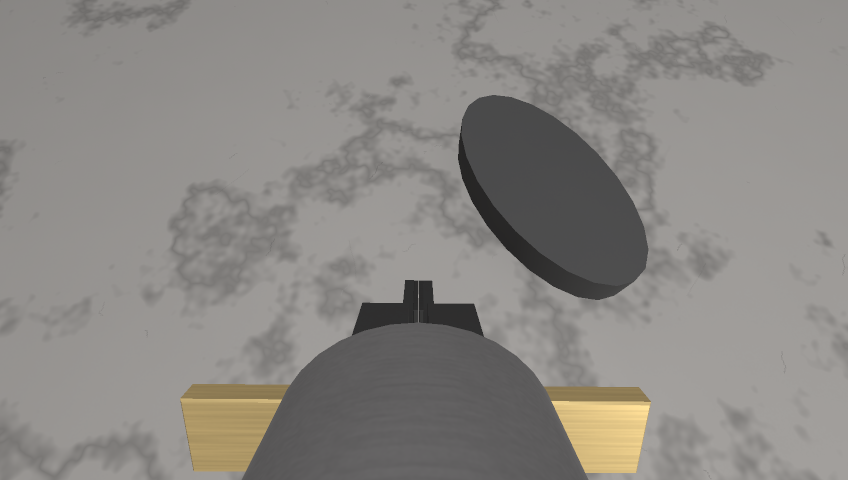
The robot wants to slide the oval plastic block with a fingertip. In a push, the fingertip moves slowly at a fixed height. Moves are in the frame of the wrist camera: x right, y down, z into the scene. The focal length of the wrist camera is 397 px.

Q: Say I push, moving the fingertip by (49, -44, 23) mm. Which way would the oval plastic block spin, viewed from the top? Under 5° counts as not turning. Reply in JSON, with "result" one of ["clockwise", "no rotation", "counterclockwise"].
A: {"result": "no rotation"}

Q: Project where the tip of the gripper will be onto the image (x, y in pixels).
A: (531, 197)

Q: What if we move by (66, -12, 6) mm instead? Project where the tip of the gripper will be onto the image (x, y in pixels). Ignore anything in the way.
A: (588, 274)

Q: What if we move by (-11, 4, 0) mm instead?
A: (388, 318)

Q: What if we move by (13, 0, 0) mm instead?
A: (453, 308)

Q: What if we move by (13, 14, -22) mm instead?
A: (457, 364)
